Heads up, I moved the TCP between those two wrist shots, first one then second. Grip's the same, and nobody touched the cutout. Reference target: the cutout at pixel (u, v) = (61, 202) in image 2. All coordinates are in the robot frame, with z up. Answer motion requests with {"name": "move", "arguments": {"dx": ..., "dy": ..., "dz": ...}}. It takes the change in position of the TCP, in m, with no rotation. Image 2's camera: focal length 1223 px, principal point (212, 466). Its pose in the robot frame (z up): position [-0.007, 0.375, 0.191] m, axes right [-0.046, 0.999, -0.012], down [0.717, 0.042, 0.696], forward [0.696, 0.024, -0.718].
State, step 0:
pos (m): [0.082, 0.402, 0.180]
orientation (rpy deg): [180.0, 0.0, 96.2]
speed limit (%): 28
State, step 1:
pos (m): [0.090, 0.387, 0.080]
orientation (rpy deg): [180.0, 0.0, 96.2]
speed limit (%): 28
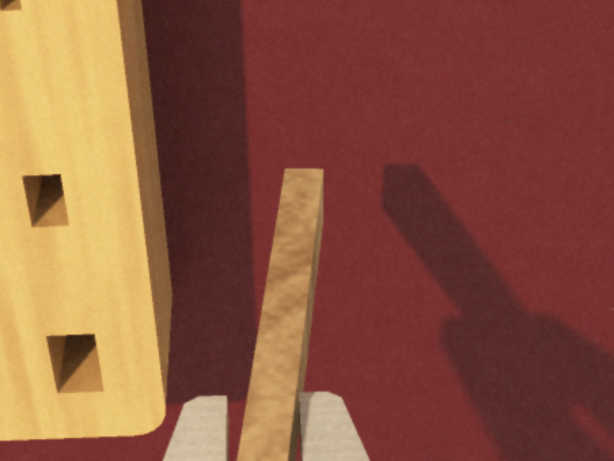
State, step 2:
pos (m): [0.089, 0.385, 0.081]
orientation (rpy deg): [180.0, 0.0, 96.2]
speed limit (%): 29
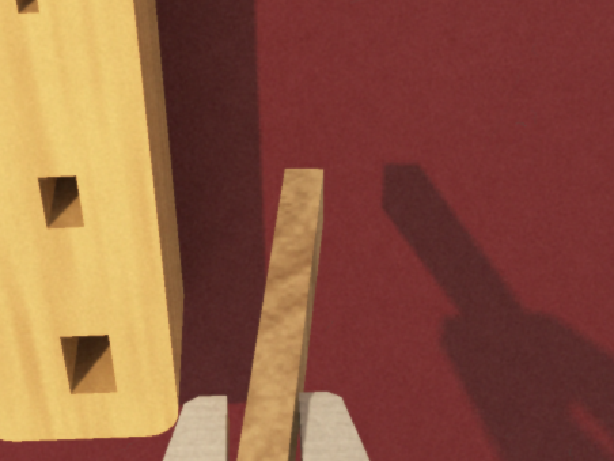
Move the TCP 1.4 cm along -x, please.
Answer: {"name": "move", "arguments": {"dx": -0.014, "dy": 0.000, "dz": 0.000}}

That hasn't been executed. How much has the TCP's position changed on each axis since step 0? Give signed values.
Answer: [0.007, -0.017, -0.099]

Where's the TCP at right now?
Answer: [0.089, 0.385, 0.081]

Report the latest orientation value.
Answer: [180.0, 0.0, 96.2]

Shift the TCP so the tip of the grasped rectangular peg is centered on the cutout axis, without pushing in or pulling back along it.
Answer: {"name": "move", "arguments": {"dx": 0.005, "dy": -0.036, "dz": 0.000}}
